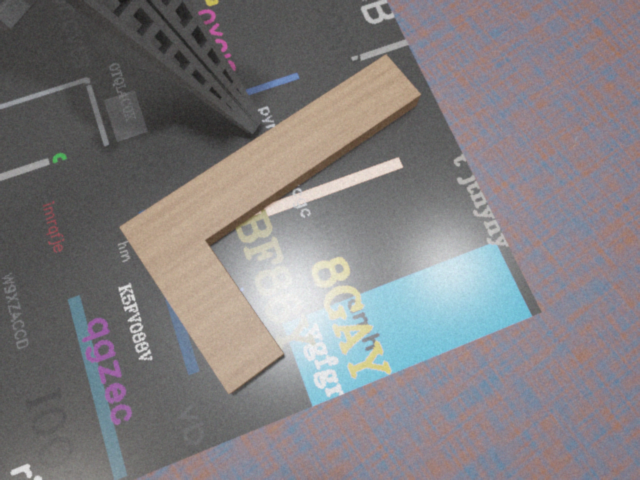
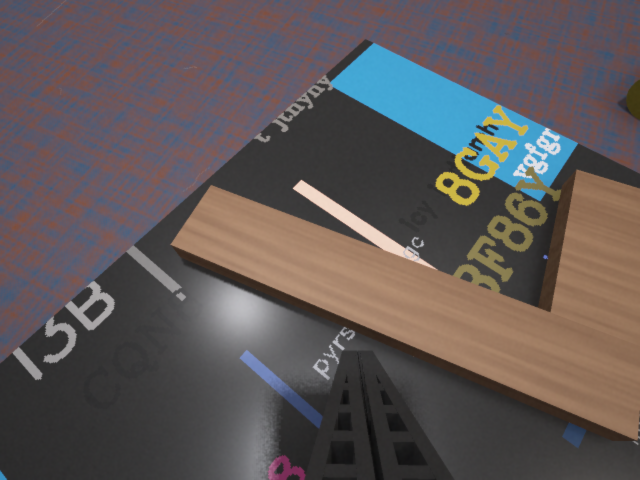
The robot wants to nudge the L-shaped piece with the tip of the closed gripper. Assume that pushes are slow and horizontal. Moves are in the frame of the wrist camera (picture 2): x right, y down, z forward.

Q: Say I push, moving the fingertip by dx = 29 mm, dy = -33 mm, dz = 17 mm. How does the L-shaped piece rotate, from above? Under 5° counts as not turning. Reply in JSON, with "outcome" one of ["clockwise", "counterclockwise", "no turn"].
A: {"outcome": "clockwise"}

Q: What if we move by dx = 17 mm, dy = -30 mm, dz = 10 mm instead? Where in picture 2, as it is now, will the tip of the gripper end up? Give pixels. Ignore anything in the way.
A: (400, 265)
